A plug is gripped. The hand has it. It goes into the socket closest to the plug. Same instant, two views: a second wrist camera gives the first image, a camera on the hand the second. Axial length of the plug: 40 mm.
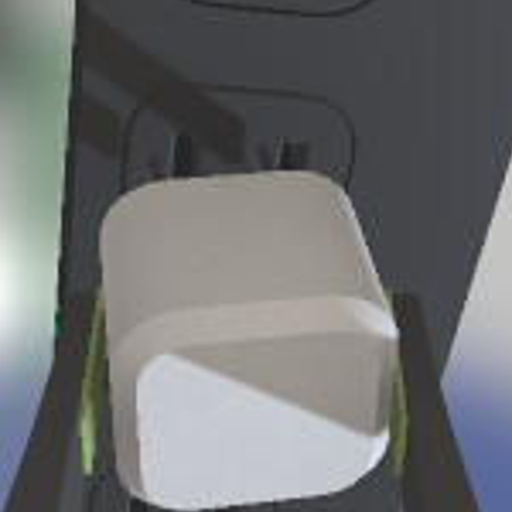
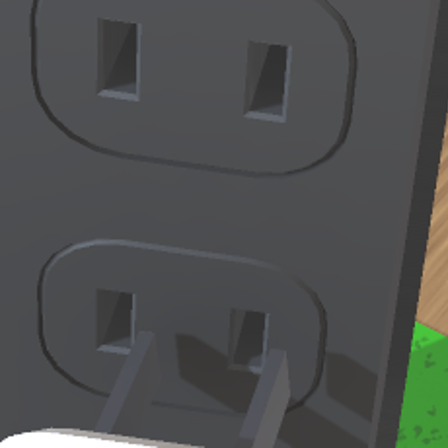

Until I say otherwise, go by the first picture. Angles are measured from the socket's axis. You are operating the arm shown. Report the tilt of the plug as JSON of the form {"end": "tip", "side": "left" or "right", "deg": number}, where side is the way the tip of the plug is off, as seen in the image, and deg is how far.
{"end": "tip", "side": "left", "deg": 5}
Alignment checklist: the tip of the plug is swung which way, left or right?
left
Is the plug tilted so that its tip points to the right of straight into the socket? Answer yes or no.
no
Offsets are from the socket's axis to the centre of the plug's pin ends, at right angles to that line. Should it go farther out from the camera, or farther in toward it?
Farther out from the camera, 1.3 mm.
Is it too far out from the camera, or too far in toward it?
Too far in toward the camera, 1.3 mm.
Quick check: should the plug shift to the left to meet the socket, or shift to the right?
It should shift to the right.
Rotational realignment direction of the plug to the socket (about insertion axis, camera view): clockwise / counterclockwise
clockwise
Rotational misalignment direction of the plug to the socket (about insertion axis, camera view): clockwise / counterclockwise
counterclockwise
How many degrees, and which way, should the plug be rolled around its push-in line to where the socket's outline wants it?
7° clockwise.
